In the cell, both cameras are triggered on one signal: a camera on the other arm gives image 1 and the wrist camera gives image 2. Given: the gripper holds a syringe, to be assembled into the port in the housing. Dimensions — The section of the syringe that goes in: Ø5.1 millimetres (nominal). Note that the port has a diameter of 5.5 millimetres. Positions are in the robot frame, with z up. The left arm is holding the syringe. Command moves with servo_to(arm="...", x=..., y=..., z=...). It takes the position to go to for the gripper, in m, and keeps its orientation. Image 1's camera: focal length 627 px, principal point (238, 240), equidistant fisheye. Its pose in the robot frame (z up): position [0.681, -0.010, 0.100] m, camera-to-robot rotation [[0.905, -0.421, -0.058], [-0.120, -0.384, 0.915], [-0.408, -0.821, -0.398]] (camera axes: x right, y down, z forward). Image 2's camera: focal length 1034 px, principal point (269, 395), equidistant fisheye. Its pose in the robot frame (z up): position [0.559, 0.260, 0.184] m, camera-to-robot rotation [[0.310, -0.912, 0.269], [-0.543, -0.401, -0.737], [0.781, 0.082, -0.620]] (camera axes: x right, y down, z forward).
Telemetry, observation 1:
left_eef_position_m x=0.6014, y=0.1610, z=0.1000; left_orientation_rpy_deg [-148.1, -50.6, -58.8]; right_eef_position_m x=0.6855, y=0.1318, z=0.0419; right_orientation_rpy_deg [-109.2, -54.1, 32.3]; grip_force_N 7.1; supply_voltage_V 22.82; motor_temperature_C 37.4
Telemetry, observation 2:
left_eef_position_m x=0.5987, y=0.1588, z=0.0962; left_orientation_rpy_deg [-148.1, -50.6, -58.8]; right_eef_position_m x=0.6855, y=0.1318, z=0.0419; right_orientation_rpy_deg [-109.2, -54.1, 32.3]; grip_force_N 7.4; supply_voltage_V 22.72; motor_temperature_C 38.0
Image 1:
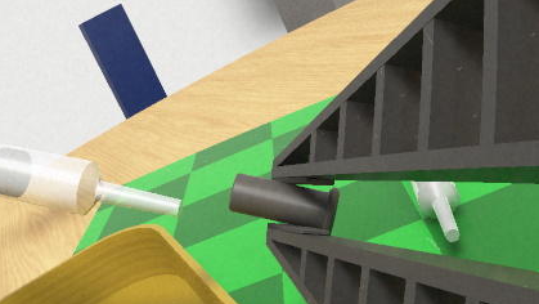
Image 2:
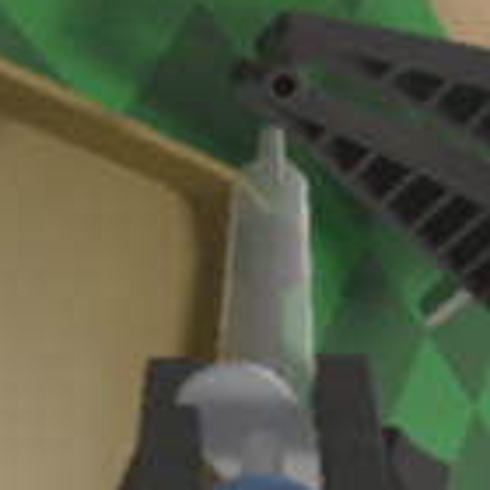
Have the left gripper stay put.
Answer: servo_to(arm="left", x=0.5987, y=0.1588, z=0.0962)
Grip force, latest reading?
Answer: 7.4 N
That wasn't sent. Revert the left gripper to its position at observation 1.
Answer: servo_to(arm="left", x=0.6014, y=0.1610, z=0.1000)
